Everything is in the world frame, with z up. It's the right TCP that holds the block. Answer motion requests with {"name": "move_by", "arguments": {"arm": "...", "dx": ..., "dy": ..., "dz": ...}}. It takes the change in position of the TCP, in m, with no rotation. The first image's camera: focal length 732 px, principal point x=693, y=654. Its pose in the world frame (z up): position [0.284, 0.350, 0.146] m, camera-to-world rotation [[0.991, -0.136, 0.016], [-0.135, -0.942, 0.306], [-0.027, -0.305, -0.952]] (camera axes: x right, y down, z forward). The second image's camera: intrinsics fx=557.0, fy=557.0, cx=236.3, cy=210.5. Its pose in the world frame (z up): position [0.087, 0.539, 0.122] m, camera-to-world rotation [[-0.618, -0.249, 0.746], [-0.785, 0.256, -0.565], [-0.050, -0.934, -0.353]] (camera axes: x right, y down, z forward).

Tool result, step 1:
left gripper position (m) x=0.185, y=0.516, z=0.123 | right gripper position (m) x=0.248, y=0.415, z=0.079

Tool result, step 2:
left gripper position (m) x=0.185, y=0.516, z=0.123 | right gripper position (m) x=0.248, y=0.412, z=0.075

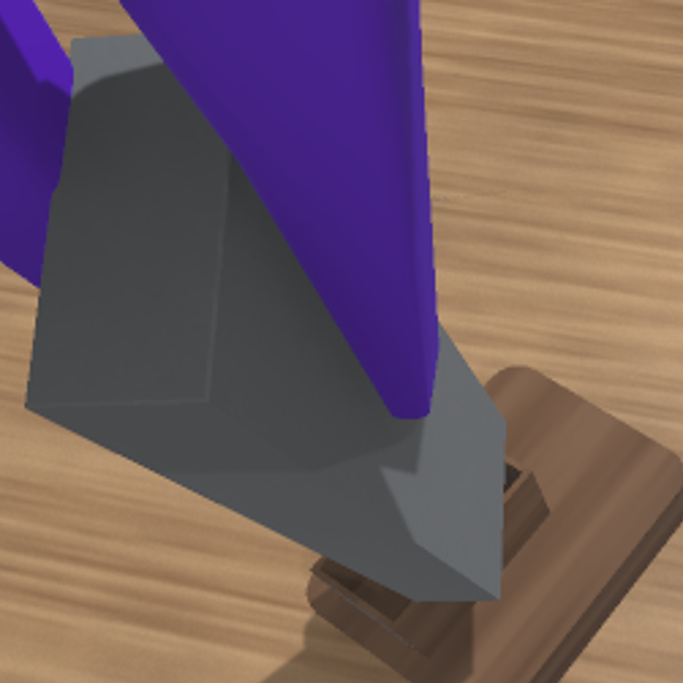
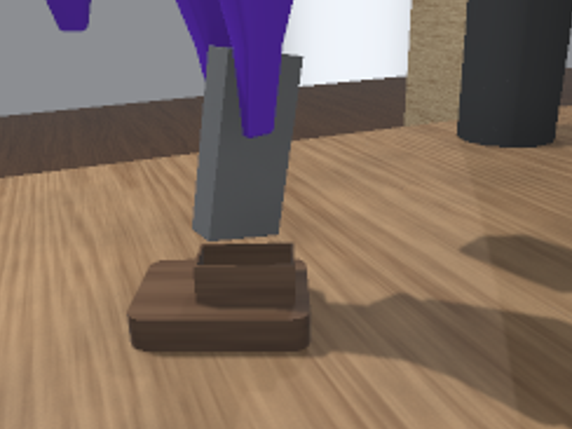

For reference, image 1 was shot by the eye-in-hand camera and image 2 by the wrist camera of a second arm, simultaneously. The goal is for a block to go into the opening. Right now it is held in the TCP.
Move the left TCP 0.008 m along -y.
{"name": "move_by", "arguments": {"arm": "left", "dx": 0.000, "dy": -0.008, "dz": 0.000}}
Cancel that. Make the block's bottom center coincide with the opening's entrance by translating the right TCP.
{"name": "move_by", "arguments": {"arm": "right", "dx": -0.009, "dy": 0.003, "dz": -0.006}}
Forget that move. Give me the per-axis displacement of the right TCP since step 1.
x=0.000, y=-0.003, z=-0.004
